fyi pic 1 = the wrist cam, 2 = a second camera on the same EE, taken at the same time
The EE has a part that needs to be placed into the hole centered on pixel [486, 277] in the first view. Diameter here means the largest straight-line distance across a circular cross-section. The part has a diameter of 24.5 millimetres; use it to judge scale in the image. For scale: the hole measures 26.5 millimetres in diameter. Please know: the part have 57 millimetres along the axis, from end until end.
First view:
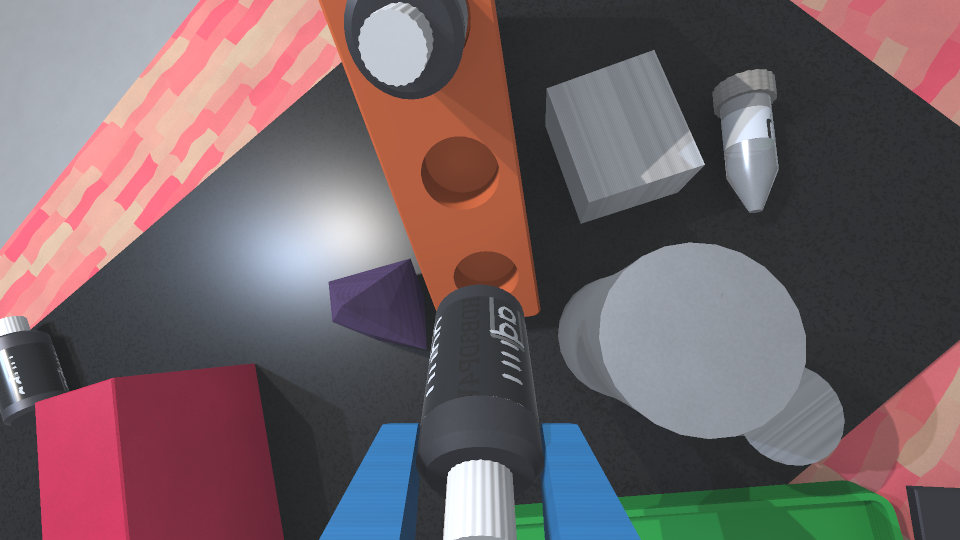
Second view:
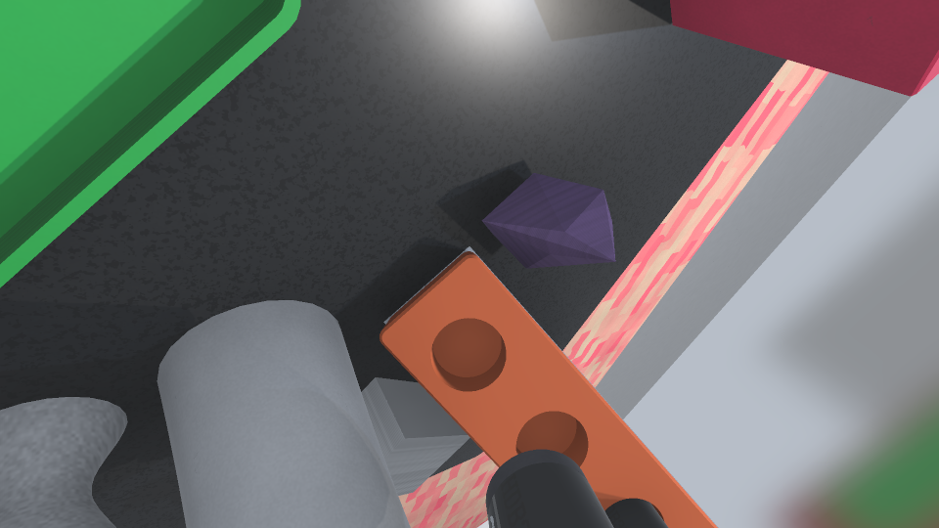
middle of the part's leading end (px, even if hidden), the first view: [480, 314]
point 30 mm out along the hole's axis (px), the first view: [487, 332]
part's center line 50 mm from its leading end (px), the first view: [480, 502]
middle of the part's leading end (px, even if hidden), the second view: [535, 491]
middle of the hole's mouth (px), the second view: [468, 355]
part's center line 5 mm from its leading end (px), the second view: [540, 507]
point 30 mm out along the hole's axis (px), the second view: [473, 390]
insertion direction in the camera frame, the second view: [-0.05, -0.09, 0.99]
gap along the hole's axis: 45 mm
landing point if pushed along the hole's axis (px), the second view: [508, 406]
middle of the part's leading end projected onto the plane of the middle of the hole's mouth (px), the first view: [479, 228]

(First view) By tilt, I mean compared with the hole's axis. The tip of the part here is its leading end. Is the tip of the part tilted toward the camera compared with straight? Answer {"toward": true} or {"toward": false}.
{"toward": false}

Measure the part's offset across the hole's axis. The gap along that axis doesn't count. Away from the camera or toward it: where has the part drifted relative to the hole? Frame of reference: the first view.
Toward it

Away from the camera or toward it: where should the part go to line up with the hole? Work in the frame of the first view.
Away from it

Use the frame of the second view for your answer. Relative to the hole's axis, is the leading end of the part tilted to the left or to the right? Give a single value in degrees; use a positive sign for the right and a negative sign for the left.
-1.2
